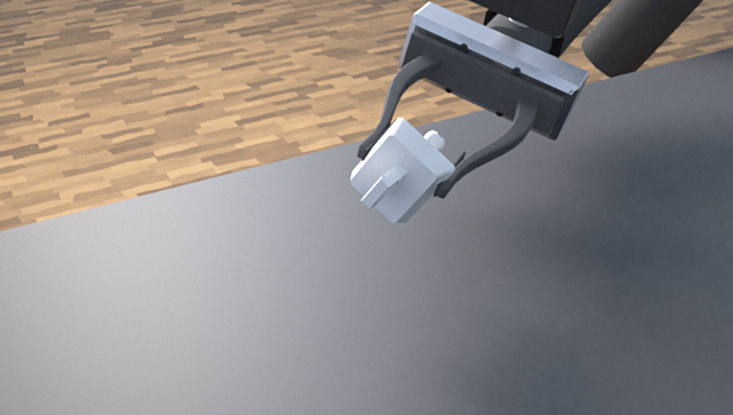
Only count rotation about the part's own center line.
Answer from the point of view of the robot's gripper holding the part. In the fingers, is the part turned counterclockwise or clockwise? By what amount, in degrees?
19 degrees counterclockwise
